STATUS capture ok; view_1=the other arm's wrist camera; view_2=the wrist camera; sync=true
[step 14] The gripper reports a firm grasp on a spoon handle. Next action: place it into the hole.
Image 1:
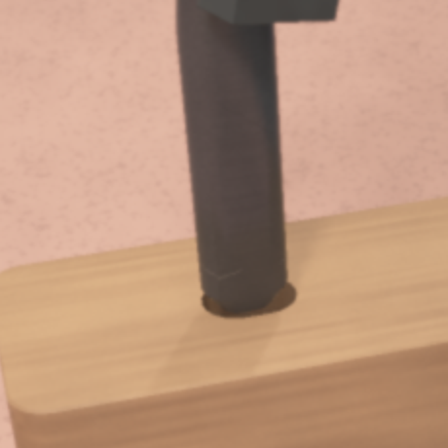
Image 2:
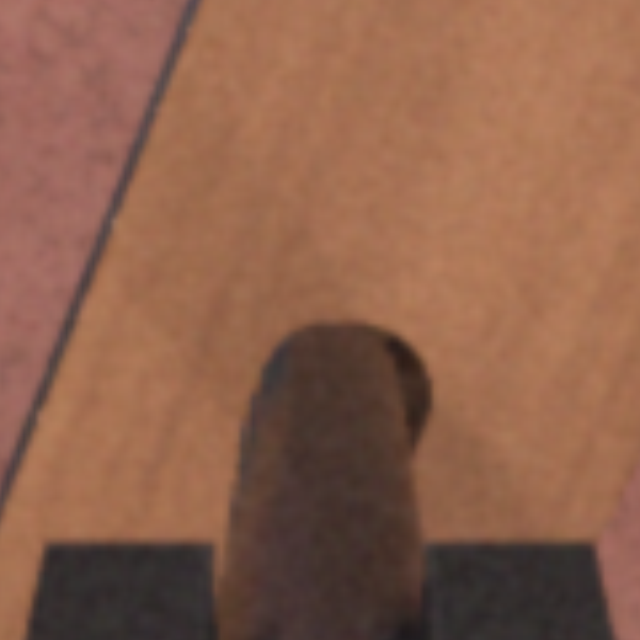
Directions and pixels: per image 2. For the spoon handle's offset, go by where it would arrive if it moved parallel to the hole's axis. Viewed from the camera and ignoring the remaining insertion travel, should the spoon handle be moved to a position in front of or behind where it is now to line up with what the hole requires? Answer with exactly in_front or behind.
behind
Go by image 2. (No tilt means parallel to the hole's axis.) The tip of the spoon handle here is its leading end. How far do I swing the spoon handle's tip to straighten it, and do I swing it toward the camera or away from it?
2°, toward the camera
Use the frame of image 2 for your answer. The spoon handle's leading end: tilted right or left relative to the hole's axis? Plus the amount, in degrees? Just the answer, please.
1° right
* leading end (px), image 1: (245, 300)
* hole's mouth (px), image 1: (249, 296)
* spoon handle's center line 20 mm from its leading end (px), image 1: (237, 195)
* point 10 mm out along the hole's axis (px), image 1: (246, 245)
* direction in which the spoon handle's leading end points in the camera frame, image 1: [0.06, 0.77, 0.64]
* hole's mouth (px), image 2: (344, 420)
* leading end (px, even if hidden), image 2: (319, 399)
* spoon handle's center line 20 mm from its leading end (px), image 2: (319, 477)
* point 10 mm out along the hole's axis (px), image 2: (348, 461)
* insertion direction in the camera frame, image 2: [-0.01, -0.28, 0.96]
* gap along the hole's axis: 1 mm
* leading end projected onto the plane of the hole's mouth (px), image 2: (319, 395)
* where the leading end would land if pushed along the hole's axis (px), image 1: (245, 305)
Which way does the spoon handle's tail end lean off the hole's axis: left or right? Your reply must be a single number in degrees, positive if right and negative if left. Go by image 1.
-1
